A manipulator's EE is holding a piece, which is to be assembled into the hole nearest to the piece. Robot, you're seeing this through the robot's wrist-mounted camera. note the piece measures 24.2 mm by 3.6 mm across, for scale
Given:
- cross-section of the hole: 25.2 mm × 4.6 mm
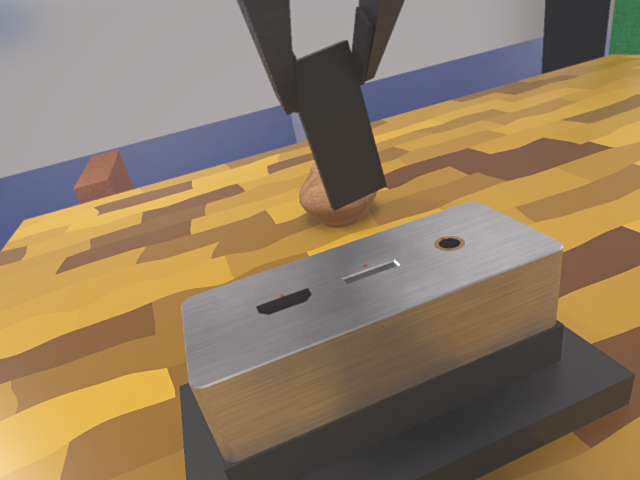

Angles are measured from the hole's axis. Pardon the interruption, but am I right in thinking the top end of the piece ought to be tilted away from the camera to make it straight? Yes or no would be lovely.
Yes
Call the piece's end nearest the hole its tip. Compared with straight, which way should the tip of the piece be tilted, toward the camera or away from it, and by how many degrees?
Toward the camera, 3°
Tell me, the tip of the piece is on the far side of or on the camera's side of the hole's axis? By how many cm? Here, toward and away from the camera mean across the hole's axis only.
far side, 0.02 cm
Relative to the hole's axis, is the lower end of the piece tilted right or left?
right
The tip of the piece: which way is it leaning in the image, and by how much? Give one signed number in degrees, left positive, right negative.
-7°
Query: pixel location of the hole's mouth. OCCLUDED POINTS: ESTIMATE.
(370, 271)
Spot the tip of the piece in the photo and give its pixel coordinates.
(359, 197)
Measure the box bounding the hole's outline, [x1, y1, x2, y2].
[342, 260, 398, 283]
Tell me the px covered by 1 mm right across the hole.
2.3
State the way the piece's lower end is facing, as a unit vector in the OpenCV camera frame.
[0.31, 0.81, 0.50]
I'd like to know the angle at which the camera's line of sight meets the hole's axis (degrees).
58°
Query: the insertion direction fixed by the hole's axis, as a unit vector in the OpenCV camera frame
[0.19, 0.86, 0.48]
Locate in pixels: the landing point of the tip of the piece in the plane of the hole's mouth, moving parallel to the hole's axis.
(370, 271)
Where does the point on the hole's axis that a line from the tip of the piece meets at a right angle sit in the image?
(359, 197)
